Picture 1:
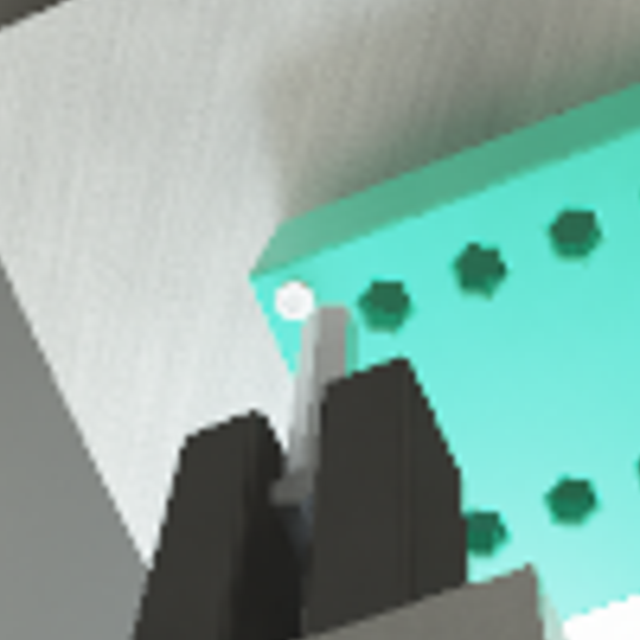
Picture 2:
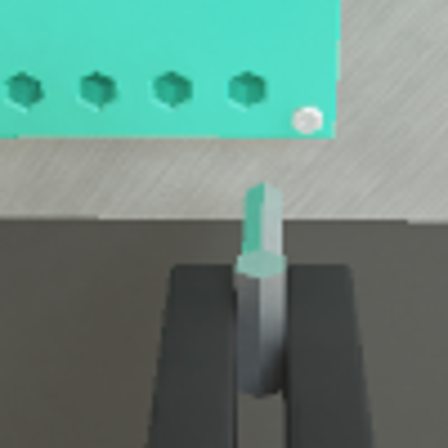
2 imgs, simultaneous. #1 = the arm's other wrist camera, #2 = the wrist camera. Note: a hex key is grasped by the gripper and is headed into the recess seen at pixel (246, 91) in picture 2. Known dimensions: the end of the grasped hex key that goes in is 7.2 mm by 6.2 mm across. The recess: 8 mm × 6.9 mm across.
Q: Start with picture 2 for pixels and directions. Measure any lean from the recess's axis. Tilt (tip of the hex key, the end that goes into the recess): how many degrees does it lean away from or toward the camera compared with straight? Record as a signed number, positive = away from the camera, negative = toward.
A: 8°

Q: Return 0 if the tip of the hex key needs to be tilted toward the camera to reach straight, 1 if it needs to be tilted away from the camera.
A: 0

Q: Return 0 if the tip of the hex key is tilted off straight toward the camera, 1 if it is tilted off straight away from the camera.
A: 1

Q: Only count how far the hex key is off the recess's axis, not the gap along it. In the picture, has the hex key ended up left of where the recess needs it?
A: No

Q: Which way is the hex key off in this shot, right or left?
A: It's off to the right.

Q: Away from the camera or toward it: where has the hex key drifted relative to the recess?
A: Away from it

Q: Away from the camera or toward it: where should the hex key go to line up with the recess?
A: Toward it

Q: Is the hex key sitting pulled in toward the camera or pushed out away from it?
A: Pushed out away from the camera, 6.1 mm.
